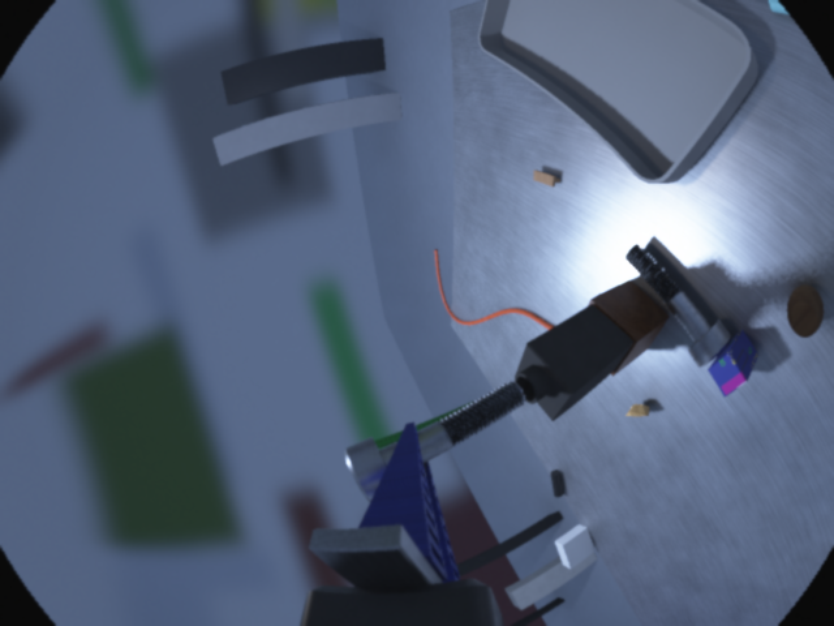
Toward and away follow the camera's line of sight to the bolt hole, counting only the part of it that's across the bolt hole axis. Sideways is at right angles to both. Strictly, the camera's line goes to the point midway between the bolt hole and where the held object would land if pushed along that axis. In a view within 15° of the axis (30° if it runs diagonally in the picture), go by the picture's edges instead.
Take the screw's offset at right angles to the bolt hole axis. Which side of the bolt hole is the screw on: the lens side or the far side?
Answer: the lens side
